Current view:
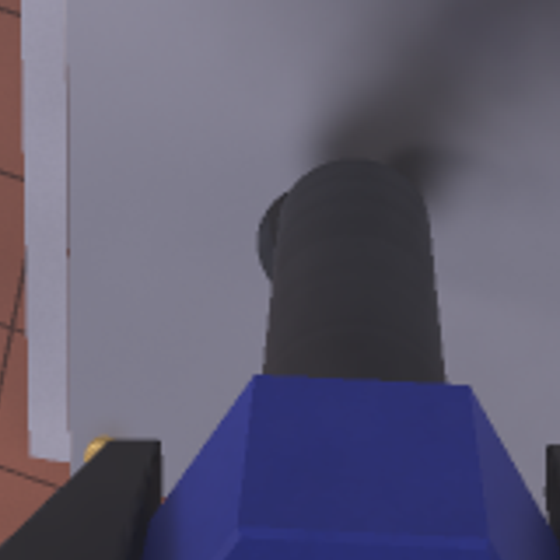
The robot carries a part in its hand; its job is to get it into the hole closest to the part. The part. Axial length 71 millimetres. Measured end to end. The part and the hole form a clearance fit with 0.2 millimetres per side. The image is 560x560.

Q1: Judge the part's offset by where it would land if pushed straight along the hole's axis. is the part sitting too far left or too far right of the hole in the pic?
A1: too far right

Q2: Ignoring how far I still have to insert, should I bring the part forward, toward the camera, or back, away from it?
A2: I should bring it back.

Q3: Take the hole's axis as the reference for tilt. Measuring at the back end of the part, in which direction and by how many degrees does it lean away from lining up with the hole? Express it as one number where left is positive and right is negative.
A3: -9°

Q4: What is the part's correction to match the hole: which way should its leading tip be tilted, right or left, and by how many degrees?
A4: Right, 9 degrees
